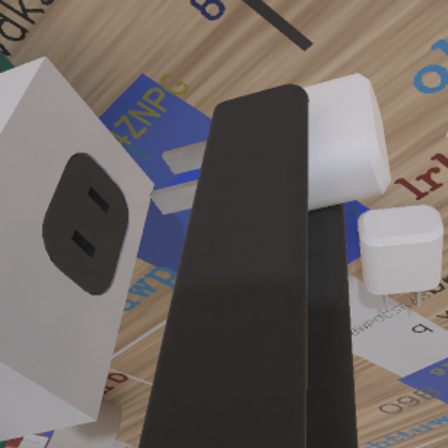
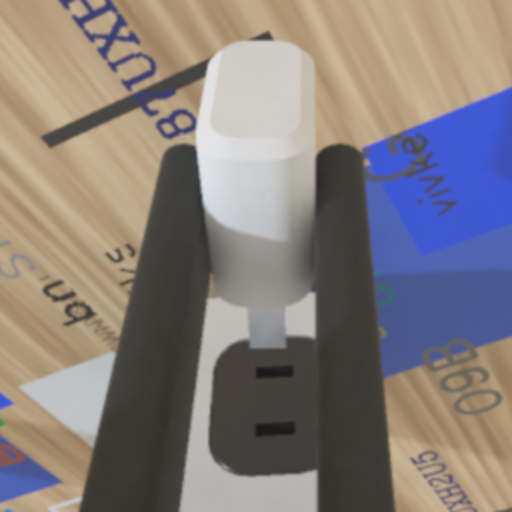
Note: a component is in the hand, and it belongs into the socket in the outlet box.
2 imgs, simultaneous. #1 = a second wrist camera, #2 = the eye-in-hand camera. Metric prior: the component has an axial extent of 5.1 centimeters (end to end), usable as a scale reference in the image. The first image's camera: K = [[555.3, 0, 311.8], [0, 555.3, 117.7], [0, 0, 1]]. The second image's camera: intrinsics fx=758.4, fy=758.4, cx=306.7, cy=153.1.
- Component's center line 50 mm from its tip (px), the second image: (258,92)
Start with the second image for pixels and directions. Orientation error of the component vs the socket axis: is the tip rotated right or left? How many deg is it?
Left, 2°
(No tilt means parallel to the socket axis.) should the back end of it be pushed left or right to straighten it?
left
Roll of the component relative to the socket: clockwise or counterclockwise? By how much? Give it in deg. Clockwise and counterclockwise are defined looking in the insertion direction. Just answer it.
Clockwise, 2°
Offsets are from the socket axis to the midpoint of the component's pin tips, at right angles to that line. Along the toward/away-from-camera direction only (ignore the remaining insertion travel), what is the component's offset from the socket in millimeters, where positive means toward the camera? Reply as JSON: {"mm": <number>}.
{"mm": -6}
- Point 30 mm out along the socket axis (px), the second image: (262,293)
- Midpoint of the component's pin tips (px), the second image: (269,317)
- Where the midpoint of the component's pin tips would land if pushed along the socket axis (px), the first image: (98,202)
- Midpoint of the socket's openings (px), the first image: (91,221)
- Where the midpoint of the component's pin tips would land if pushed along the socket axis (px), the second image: (275,374)
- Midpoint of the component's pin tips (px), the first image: (162,182)
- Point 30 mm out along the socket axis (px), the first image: (209,185)
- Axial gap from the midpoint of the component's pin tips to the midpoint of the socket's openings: 17 mm
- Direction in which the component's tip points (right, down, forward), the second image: [0.00, 0.78, 0.63]
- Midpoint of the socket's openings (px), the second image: (274,399)
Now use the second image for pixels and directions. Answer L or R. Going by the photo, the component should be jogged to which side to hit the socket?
L
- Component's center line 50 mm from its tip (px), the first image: (373,129)
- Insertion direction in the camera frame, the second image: [0.04, 0.79, 0.61]
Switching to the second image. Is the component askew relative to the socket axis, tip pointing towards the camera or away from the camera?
Away
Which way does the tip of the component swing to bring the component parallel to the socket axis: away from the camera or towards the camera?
Towards
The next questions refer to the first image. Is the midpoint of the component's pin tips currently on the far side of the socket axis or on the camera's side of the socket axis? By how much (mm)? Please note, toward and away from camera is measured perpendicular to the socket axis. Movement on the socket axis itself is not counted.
Far side, 4 mm
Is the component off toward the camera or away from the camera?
away from the camera
